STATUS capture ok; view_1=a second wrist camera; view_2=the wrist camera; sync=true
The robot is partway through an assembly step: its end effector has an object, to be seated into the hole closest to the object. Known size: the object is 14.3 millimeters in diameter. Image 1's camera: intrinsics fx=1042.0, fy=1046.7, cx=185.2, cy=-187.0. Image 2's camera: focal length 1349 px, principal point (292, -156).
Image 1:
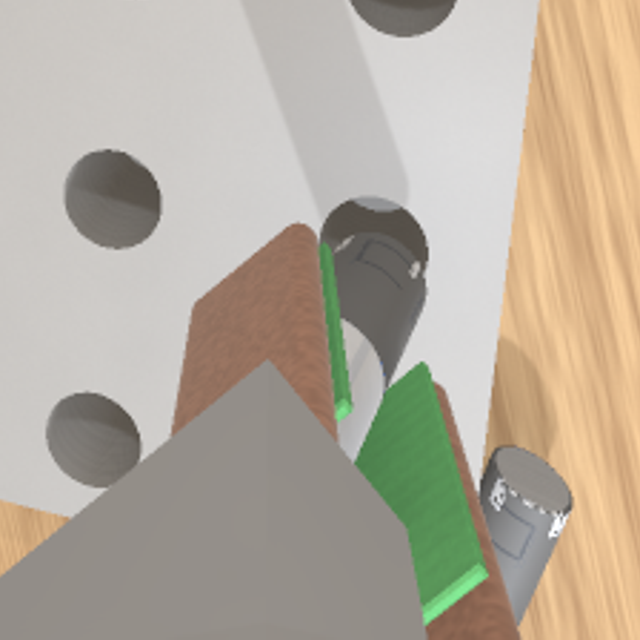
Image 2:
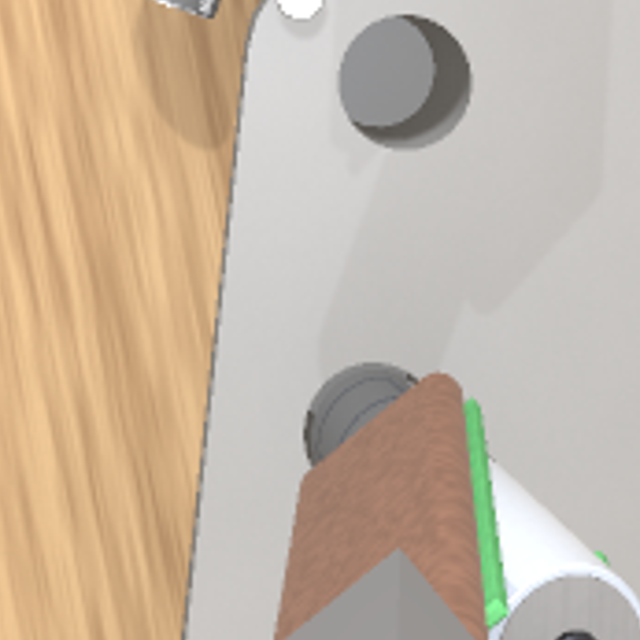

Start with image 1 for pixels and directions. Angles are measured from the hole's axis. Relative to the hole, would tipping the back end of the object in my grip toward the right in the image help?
Yes
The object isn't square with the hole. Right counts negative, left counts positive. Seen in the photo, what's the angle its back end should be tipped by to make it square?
-12°
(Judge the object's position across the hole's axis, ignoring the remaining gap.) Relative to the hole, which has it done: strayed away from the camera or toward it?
away
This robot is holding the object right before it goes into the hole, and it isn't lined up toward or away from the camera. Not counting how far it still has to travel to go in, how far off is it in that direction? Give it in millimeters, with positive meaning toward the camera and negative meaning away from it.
-1.8 mm
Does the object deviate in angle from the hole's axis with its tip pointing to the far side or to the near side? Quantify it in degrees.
2° to the far side
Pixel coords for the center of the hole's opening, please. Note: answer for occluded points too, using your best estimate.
(373, 248)
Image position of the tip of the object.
(377, 279)
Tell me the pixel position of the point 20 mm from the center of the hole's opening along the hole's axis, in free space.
(367, 323)
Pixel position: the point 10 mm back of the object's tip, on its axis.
(359, 312)
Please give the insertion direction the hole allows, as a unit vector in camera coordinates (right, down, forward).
[0.22, -0.09, 0.97]
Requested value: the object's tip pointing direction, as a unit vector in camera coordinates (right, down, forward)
[0.42, -0.04, 0.91]
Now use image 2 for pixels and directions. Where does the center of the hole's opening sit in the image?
(372, 434)
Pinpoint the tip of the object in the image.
(369, 432)
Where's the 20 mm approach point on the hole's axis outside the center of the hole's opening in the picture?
(393, 496)
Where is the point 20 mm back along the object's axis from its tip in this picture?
(433, 504)
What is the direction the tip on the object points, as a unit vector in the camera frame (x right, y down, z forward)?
[-0.26, 0.06, 0.96]
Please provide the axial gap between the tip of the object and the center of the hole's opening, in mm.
5.4
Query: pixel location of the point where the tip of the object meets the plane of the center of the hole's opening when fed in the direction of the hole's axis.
(365, 417)
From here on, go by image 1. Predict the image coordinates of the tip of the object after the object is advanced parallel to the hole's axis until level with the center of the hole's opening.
(379, 261)
